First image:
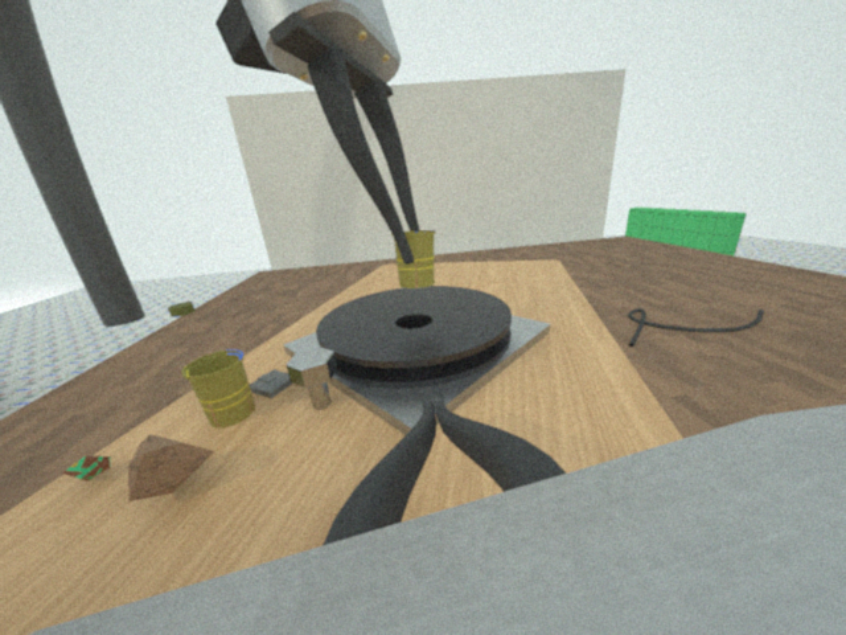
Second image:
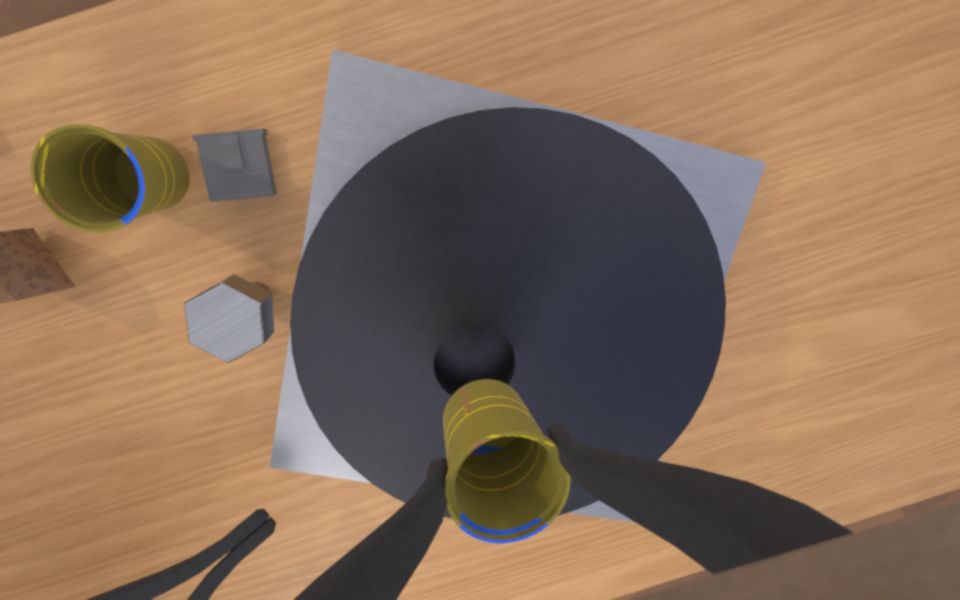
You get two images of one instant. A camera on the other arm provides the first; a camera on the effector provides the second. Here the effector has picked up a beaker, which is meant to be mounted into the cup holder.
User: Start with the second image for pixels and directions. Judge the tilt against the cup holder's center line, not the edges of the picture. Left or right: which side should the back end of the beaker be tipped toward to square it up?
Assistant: Left
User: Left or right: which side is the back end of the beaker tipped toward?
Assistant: Right
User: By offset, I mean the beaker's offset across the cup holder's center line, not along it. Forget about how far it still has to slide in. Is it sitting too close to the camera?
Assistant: No
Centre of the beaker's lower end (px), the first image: (417, 284)
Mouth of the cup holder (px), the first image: (413, 321)
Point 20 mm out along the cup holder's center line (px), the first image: (411, 297)
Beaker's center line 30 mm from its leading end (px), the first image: (414, 243)
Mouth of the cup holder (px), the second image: (474, 364)
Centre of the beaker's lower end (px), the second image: (484, 417)
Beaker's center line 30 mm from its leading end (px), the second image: (502, 470)
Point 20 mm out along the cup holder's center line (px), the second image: (479, 387)
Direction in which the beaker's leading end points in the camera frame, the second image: [-0.15, -0.25, 0.96]
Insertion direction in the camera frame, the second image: [-0.08, -0.27, 0.96]
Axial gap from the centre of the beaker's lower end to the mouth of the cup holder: 30.6 mm
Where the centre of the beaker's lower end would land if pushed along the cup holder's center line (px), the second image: (476, 378)
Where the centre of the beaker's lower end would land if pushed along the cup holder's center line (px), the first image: (420, 321)
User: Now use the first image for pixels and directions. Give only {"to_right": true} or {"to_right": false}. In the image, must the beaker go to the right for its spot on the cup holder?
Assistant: {"to_right": false}
